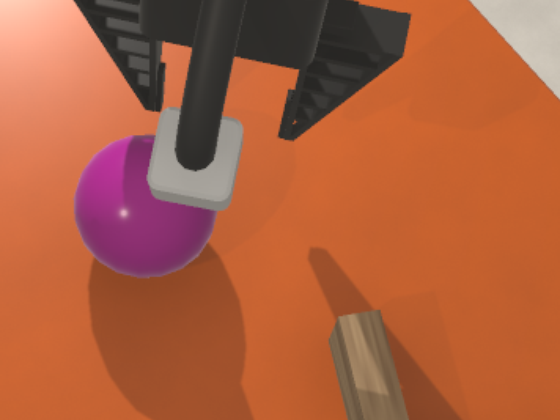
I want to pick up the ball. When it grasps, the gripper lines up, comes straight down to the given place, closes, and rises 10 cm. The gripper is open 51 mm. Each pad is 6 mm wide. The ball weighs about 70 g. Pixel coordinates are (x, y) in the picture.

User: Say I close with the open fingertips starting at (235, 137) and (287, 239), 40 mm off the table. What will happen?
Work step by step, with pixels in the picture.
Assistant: Way in: clear.
Between the pads: nothing. They close 15 mm to the side of it.
Answer: The fingers miss it, and close on air.
